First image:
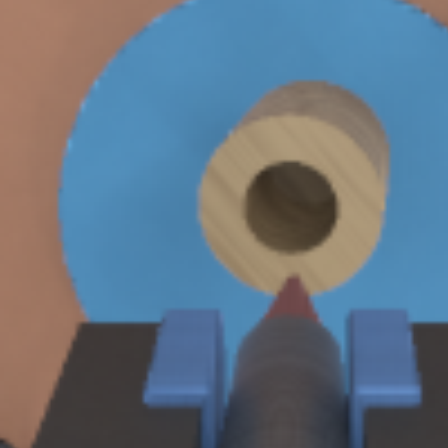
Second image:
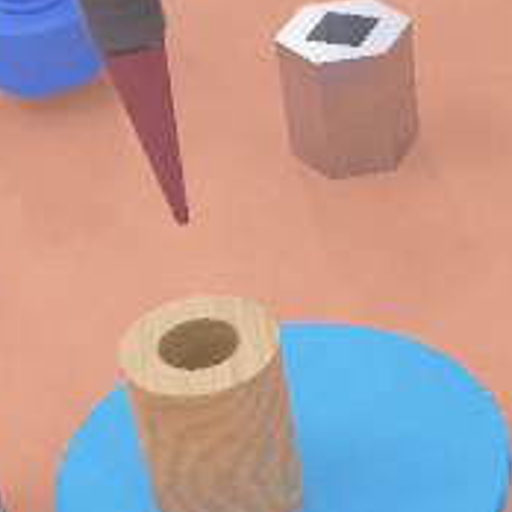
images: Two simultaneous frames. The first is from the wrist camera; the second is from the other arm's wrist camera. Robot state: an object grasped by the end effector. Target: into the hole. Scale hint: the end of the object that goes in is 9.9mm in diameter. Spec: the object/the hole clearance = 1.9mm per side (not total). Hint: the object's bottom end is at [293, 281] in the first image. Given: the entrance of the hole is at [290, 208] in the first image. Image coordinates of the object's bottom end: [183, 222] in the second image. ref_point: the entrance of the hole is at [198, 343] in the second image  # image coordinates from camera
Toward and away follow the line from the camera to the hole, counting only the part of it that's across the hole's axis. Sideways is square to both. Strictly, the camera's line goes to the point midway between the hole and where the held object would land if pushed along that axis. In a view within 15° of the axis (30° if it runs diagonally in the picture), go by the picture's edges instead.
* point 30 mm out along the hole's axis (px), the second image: [165, 184]
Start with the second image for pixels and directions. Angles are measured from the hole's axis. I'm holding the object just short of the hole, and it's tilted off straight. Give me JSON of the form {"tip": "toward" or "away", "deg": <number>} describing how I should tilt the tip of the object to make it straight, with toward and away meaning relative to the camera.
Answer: {"tip": "away", "deg": 3}
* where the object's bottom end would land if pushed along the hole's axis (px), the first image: [307, 241]
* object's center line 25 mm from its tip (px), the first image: [290, 345]
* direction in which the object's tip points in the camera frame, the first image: [0.00, -0.34, 0.94]
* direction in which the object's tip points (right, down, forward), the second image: [0.16, 0.70, 0.70]
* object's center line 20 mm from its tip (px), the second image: [149, 106]
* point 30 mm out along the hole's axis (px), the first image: [264, 268]
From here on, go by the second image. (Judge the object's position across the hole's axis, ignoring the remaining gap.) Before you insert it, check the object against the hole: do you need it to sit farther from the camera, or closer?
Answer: Closer
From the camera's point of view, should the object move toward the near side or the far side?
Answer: Toward the near side.
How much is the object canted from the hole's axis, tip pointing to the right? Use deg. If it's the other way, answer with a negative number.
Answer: 4
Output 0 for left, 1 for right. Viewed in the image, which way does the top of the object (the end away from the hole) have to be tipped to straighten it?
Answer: 1
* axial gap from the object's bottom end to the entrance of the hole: 20 mm
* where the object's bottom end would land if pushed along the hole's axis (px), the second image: [204, 323]
